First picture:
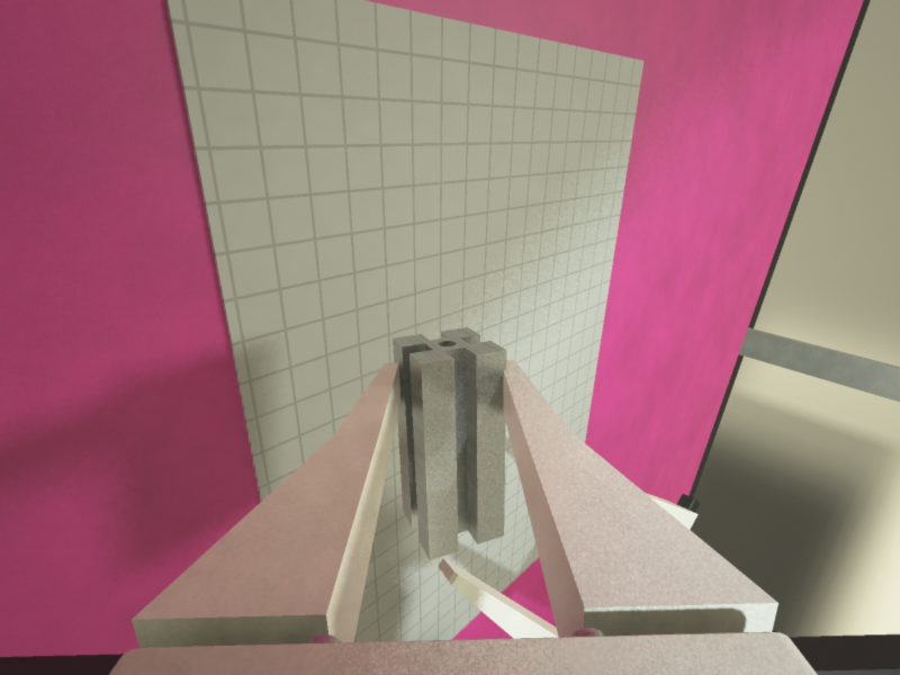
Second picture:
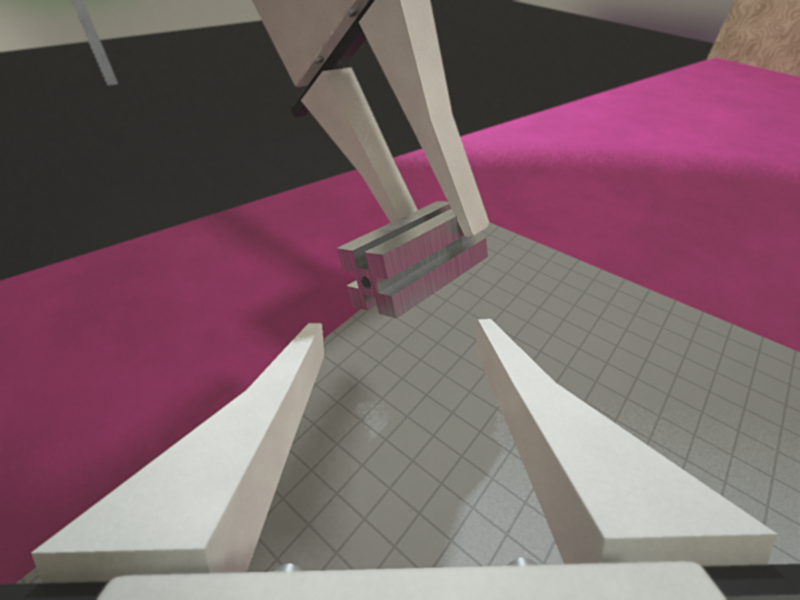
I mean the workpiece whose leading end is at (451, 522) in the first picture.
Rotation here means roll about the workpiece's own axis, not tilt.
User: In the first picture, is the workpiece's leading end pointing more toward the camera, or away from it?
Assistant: away
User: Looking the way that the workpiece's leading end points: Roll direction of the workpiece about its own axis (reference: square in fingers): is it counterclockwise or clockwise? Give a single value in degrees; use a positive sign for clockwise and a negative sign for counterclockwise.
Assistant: -23
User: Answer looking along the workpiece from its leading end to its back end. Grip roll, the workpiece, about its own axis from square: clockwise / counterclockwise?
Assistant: clockwise
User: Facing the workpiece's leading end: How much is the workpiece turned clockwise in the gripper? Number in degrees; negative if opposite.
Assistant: 23
